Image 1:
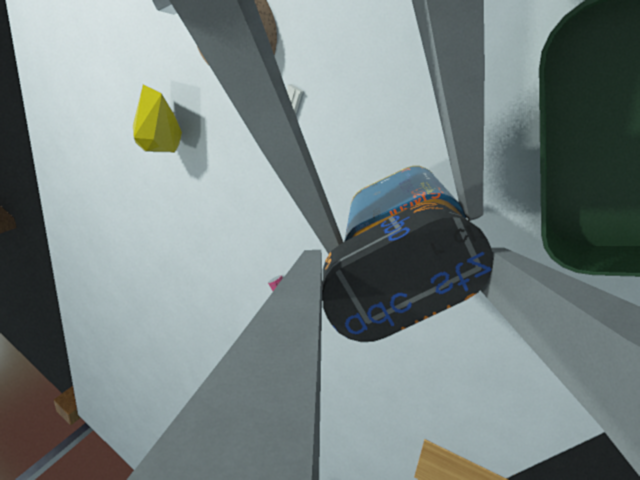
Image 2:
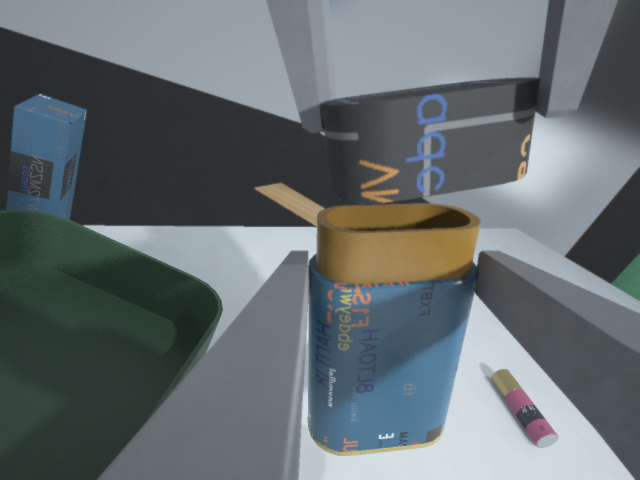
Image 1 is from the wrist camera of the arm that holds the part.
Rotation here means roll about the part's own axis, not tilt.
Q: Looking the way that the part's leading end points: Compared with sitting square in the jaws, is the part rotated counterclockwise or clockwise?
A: counterclockwise
